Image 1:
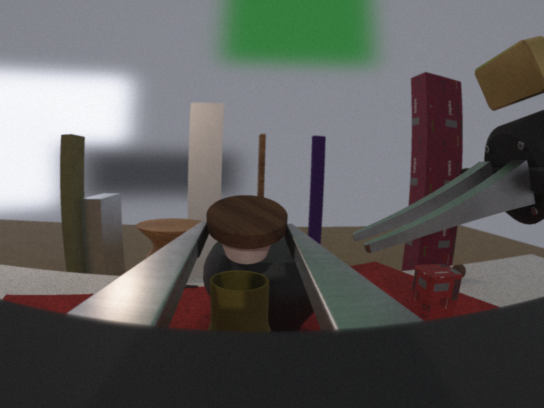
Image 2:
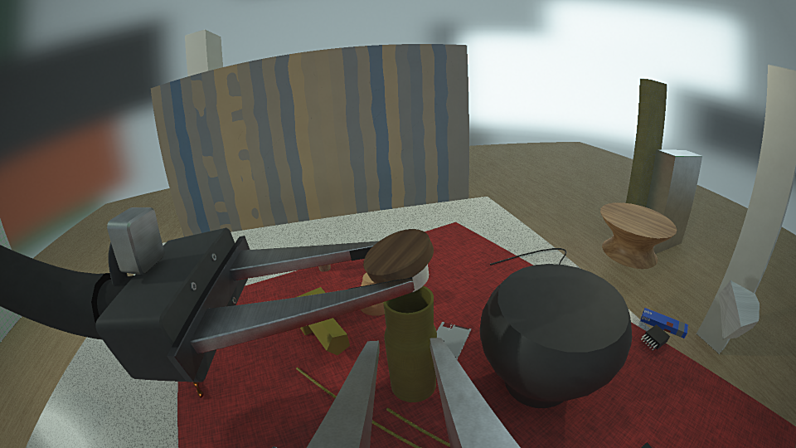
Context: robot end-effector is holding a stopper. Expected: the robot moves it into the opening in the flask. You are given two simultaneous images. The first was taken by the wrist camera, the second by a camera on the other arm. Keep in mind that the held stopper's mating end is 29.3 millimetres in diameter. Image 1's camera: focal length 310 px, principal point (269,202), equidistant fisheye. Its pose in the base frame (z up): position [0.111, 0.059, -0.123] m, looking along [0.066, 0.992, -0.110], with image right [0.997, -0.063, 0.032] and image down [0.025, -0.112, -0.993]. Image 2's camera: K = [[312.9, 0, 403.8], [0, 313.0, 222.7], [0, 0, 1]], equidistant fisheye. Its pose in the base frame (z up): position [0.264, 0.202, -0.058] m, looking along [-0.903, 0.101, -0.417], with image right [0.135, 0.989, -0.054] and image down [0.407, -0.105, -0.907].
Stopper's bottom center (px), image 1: (246,251)
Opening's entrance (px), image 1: (239,280)
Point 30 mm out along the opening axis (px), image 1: (240,226)
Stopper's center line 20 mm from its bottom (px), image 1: (246,219)
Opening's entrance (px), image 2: (408,298)
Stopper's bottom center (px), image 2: (411,280)
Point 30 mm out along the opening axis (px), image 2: (405,258)
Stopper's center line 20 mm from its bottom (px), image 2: (397,255)
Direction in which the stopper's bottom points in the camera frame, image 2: [0.39, 0.81, 0.43]
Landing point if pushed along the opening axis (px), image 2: (412,300)
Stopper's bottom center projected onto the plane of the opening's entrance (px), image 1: (245,278)
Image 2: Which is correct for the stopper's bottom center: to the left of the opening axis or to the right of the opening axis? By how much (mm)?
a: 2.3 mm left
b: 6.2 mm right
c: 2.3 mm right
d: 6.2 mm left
c
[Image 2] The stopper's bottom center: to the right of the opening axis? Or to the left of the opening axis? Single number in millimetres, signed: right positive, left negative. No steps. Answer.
2.3
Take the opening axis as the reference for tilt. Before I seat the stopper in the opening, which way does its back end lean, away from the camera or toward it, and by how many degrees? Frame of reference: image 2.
Toward the camera, by 3 degrees.
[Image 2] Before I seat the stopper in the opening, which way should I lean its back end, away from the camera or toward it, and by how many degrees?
Away from the camera, by 3 degrees.
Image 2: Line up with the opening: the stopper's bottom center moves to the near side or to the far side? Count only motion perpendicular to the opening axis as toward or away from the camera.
Far side
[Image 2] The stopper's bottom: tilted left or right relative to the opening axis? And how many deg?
Right, 20 degrees
